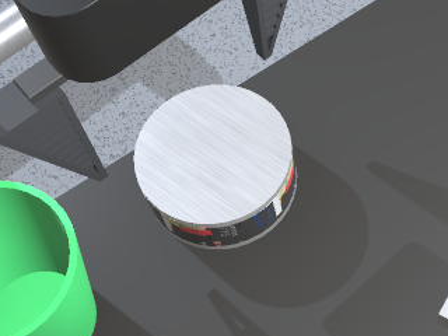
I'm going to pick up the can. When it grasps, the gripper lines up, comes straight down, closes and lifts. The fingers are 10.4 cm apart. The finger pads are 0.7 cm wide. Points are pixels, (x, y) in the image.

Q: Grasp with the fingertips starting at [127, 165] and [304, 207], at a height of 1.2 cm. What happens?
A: It's held firmly, and lifts cleanly.
